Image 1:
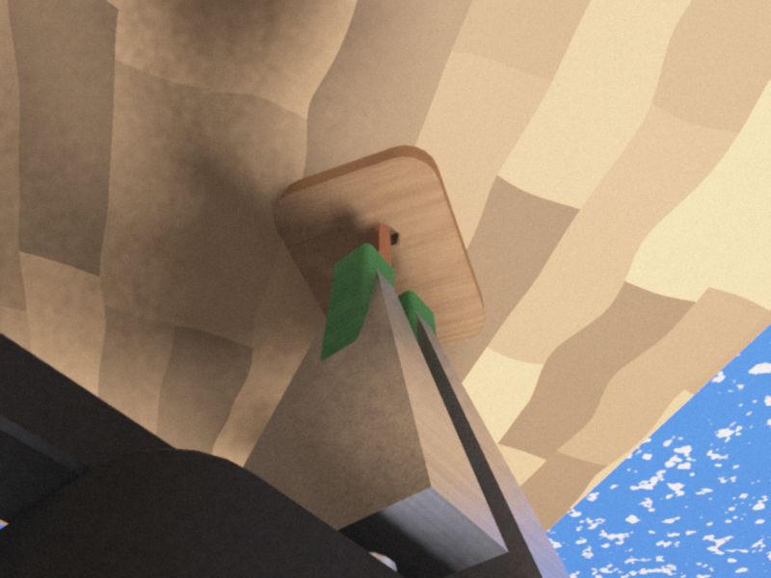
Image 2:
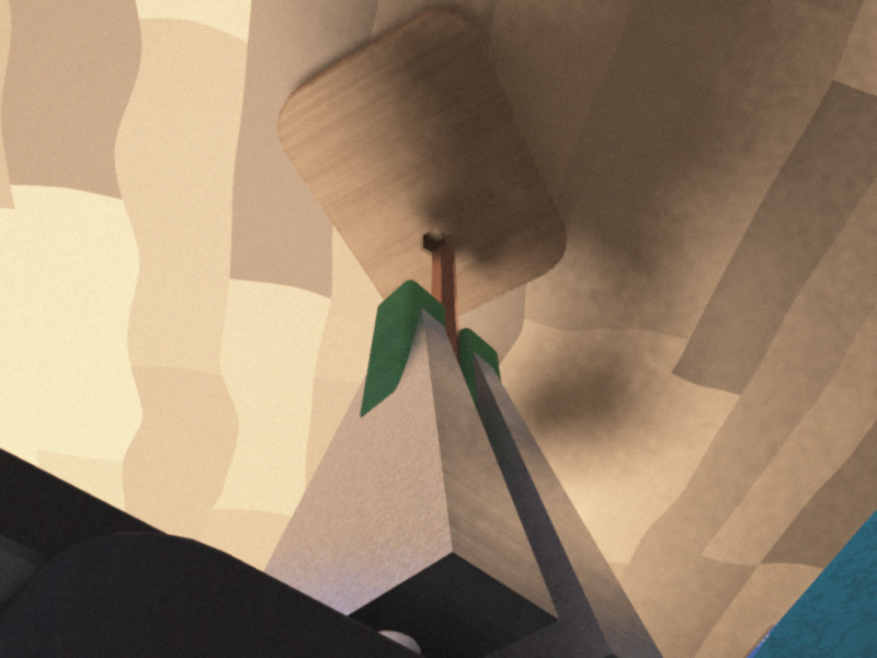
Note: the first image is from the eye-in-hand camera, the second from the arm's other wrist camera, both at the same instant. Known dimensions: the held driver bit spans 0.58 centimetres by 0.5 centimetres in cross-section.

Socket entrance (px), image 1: (387, 238)
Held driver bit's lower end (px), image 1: (381, 231)
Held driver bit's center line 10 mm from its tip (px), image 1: (380, 249)
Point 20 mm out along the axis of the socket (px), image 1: (382, 279)
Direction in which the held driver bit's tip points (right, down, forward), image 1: [0.00, -0.55, 0.83]
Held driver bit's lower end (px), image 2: (443, 255)
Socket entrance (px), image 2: (435, 242)
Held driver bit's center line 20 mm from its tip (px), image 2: (444, 298)
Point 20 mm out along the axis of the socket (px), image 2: (440, 280)
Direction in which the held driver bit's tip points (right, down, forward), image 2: [0.00, -0.55, 0.83]
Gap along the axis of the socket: 1.4 mm
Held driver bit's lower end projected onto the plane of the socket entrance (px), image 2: (443, 253)
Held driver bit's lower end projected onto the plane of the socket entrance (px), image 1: (381, 229)
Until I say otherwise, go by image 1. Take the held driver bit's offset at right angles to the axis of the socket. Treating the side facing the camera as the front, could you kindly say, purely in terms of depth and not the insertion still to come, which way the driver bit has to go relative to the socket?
Toward the back
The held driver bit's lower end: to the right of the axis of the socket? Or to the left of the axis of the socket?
Left
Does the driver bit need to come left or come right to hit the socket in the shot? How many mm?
Right, 2.0 mm
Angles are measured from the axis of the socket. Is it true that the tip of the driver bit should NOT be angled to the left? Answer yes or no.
yes
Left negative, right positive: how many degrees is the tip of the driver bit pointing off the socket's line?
-3°
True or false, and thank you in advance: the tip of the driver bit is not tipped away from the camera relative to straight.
False
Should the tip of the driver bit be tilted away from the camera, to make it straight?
No
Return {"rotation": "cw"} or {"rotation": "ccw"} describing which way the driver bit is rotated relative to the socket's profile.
{"rotation": "ccw"}
